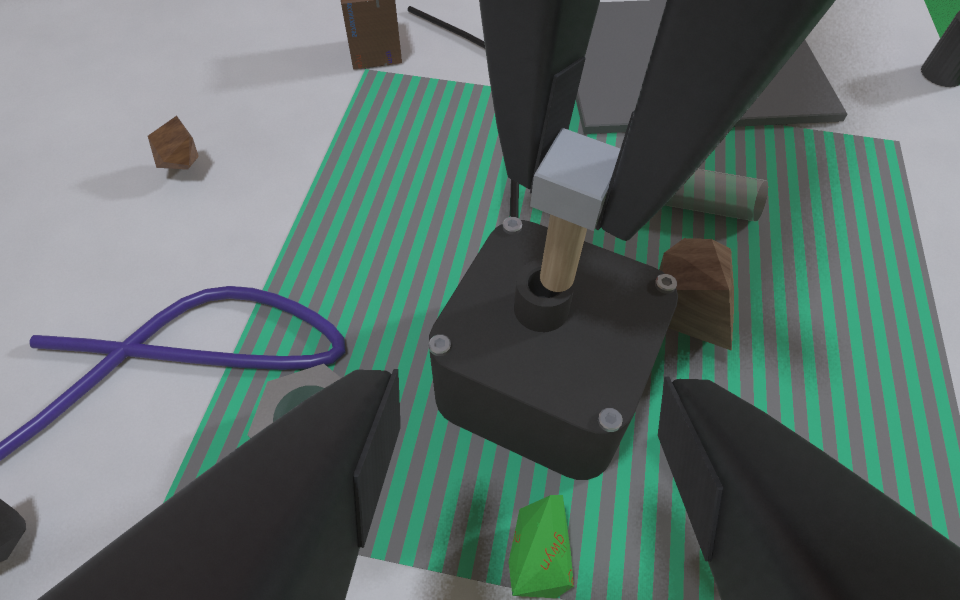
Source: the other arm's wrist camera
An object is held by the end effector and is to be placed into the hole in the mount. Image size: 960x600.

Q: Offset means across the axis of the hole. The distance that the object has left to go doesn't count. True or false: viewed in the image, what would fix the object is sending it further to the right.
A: False

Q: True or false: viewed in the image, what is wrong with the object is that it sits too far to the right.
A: True

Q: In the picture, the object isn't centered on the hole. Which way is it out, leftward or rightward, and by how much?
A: Rightward, 3.0 mm

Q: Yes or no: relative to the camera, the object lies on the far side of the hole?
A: No

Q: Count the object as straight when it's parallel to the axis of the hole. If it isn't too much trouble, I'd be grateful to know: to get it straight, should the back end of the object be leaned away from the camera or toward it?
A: Away

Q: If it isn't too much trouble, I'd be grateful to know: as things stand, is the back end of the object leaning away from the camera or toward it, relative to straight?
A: Toward
